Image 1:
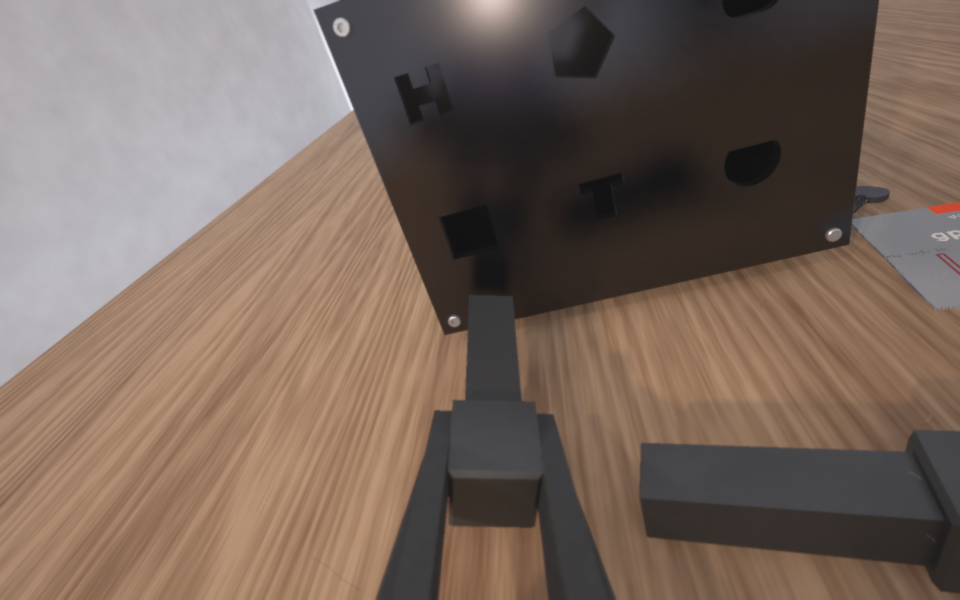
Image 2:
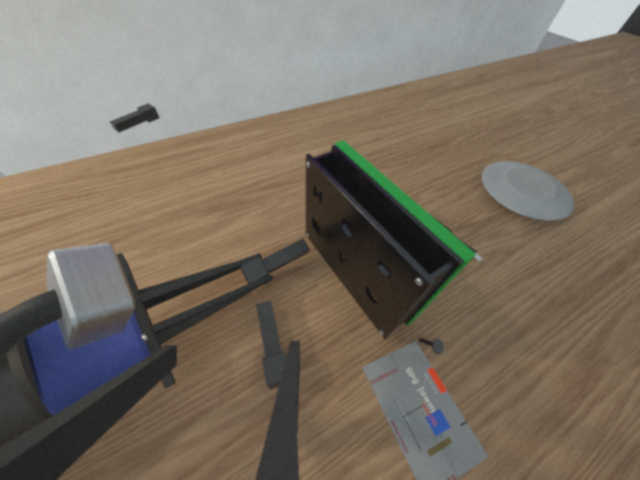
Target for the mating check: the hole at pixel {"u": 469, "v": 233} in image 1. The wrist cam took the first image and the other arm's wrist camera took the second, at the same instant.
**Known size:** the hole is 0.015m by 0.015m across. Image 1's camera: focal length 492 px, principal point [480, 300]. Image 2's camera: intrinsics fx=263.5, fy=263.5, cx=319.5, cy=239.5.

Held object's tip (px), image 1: [490, 312]
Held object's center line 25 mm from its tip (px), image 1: [491, 367]
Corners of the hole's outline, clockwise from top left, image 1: [438, 217], [486, 204], [499, 248], [453, 259]
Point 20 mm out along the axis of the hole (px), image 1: [466, 264]
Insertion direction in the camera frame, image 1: [0.02, -0.54, 0.84]
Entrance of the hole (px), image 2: [316, 226]
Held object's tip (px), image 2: [305, 245]
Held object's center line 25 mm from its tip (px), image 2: [283, 257]
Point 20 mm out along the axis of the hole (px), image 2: [297, 235]
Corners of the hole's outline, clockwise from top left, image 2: [312, 216], [320, 226], [320, 236], [311, 226]
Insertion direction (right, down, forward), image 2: [0.84, -0.41, 0.35]
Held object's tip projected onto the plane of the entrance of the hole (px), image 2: [315, 241]
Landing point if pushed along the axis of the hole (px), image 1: [490, 293]
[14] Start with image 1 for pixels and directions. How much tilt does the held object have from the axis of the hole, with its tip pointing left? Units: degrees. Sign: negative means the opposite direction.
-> 1
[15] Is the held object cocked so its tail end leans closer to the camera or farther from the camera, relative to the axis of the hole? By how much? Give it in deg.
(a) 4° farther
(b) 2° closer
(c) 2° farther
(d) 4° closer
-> c
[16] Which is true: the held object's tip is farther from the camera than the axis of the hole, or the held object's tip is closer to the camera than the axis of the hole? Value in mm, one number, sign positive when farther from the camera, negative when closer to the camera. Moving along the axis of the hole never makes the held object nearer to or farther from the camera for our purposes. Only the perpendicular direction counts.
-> 21.5
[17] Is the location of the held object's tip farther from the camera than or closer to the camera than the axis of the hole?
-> Farther
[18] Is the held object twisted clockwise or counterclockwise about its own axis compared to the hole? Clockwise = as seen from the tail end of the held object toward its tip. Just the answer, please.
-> Clockwise
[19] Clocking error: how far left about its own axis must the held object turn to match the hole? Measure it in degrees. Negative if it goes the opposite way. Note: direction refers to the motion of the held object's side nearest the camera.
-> 18
